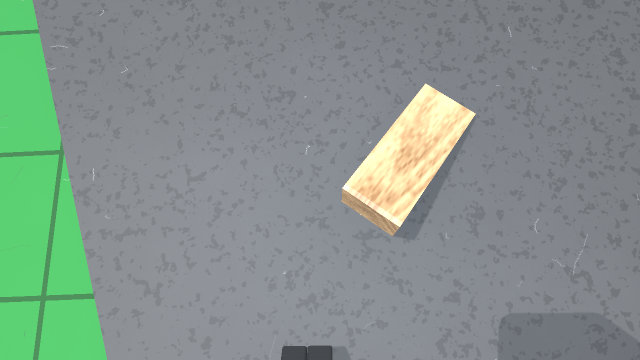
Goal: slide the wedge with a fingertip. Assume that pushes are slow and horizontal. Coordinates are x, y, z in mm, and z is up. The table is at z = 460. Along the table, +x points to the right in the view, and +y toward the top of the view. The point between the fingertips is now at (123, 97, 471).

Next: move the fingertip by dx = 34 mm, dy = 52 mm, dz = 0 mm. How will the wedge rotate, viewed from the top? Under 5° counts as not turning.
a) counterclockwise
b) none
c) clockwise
a

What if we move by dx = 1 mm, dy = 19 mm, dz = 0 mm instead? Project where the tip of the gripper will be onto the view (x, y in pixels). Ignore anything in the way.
(312, 295)

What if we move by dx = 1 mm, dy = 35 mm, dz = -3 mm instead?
(311, 249)

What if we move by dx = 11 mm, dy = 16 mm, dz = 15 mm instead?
(339, 303)
